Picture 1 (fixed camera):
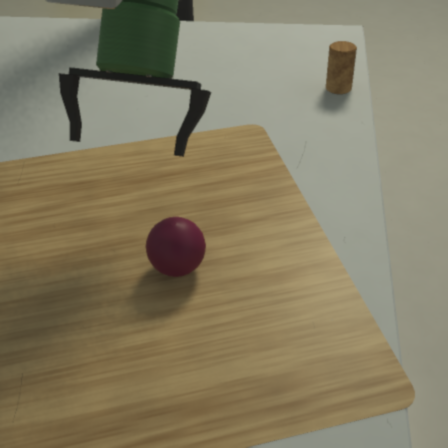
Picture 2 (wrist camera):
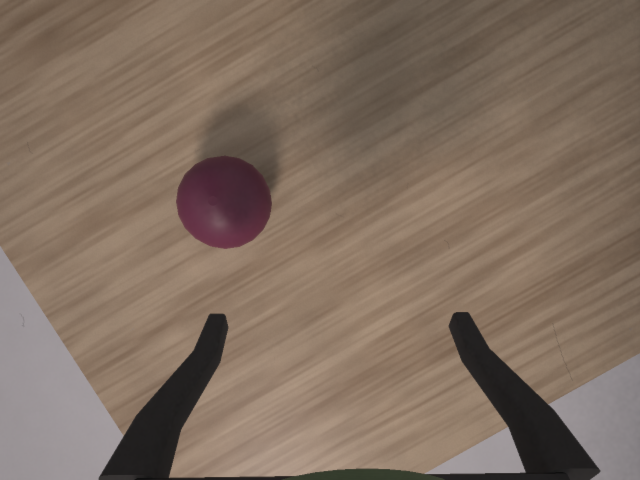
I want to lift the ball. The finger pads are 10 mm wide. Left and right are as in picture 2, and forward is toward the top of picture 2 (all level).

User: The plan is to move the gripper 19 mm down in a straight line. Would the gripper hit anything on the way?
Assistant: No
